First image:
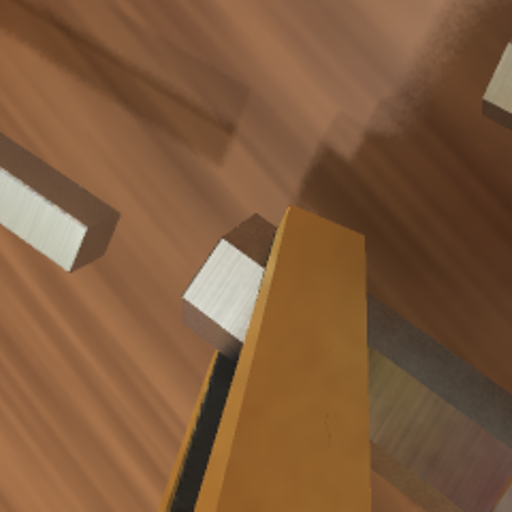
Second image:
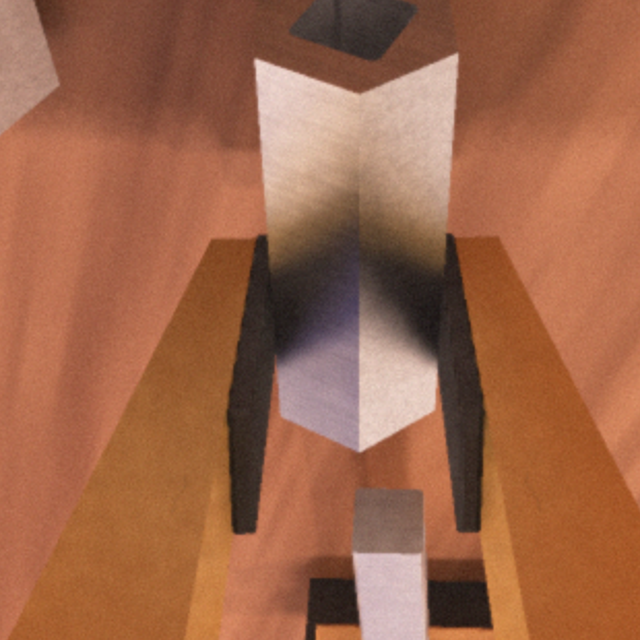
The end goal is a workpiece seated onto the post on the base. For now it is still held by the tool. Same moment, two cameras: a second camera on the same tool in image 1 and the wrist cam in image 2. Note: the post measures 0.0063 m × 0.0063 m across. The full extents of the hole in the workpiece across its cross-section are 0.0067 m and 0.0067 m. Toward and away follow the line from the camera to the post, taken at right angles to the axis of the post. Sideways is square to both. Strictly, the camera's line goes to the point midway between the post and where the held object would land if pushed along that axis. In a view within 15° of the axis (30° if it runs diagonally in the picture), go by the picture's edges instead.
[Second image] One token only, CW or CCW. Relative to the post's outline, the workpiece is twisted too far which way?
CW
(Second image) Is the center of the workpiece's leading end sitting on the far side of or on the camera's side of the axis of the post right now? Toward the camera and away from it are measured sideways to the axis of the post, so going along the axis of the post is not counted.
far side
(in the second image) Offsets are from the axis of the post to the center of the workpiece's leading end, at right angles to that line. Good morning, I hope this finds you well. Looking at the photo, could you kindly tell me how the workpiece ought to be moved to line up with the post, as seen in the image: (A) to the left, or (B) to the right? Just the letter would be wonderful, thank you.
B
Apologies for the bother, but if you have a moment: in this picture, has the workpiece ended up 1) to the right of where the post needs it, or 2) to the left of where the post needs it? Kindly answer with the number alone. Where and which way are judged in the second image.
2
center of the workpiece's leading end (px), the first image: (218, 266)
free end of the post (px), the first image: (95, 242)
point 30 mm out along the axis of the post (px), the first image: (303, 386)
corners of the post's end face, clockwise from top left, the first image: (86, 228), (122, 212), (104, 255), (68, 274)
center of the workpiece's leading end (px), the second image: (355, 378)
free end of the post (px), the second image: (388, 520)
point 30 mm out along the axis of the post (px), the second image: (372, 309)
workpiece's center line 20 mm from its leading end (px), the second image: (355, 222)
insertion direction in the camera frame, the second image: [0.05, 0.76, 0.65]
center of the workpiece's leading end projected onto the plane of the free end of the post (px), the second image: (363, 461)
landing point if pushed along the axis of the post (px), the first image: (134, 209)
